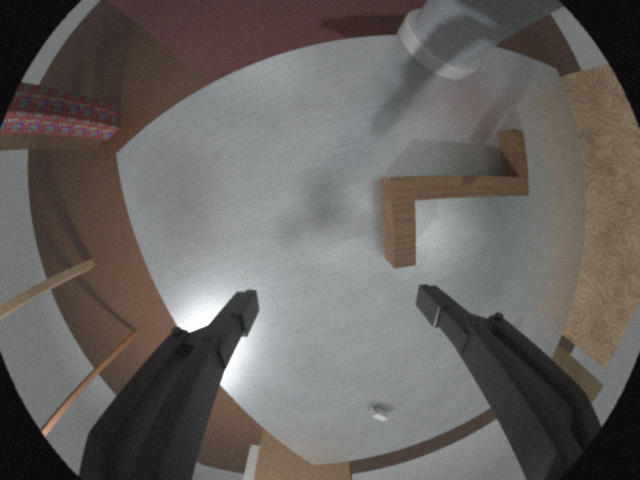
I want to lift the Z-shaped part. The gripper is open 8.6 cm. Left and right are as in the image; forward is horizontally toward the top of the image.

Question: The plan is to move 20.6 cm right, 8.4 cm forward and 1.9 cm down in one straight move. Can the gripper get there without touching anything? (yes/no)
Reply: yes
